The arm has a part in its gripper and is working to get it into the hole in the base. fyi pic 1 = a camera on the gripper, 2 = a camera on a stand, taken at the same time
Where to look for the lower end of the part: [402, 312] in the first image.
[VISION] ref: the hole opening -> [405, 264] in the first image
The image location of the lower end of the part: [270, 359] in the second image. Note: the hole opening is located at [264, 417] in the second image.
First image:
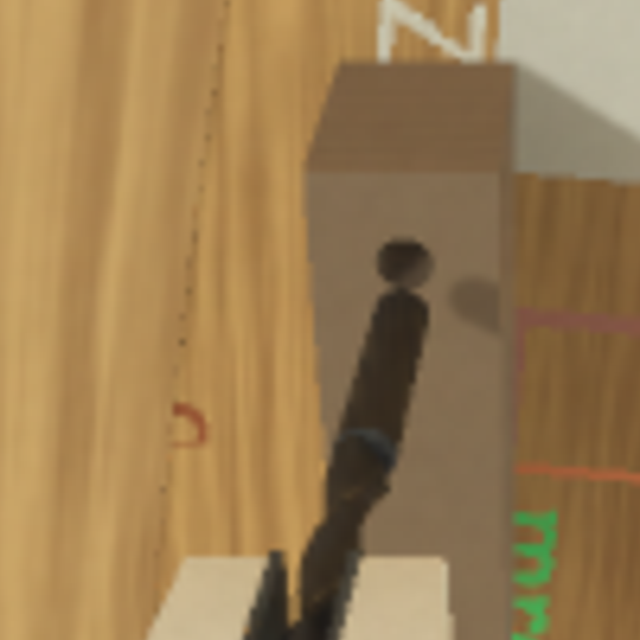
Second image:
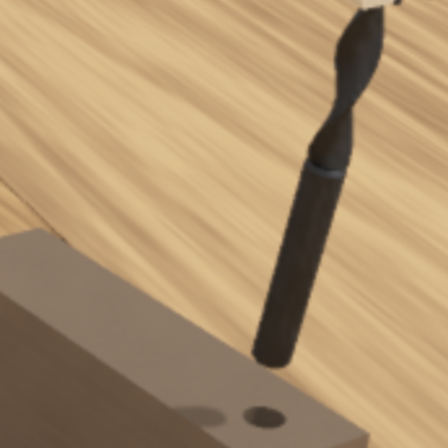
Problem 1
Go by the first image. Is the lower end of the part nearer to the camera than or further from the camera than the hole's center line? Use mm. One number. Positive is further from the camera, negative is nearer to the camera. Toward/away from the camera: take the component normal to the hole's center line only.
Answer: -0.1
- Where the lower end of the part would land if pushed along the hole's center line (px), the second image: [260, 418]

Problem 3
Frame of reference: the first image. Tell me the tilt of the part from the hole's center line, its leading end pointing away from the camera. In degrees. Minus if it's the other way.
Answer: 8

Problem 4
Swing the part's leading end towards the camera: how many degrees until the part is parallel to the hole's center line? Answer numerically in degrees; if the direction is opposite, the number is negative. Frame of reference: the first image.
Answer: 8
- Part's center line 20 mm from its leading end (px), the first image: [372, 426]
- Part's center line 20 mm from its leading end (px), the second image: [314, 204]
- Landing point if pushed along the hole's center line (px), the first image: [411, 264]
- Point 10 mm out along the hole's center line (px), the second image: [276, 340]
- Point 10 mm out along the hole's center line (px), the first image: [392, 327]
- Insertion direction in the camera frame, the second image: [-0.07, 0.83, 0.56]
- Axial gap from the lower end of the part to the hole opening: 7.7 mm

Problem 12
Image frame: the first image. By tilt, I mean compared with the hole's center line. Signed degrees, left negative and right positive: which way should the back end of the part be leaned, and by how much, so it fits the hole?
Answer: +2°

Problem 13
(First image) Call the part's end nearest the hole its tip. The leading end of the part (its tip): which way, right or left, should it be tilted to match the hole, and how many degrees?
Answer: Left, 2°
